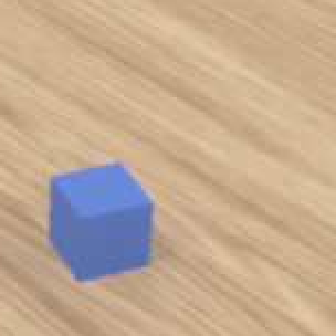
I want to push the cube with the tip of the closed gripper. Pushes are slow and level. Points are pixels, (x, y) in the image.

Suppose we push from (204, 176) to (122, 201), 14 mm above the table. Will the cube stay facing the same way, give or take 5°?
Yes.
